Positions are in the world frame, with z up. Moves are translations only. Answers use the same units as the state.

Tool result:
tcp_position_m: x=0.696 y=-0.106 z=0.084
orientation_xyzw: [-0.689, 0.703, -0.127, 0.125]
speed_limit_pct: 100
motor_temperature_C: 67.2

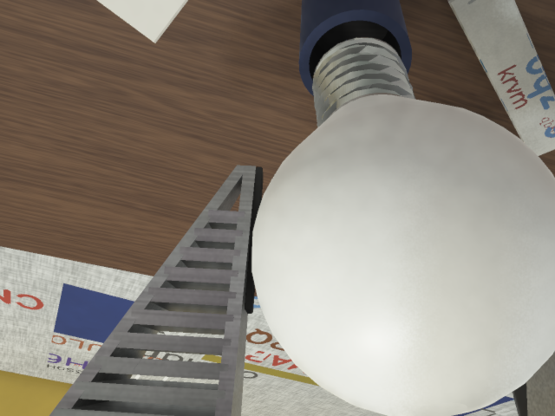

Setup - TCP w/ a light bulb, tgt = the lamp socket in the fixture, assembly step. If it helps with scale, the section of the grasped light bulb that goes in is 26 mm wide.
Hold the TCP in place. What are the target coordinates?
x=0.696 y=-0.106 z=0.084
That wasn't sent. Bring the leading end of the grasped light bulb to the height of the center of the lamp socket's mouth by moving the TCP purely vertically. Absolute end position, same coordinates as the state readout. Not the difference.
x=0.696 y=-0.106 z=0.078
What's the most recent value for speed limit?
100%
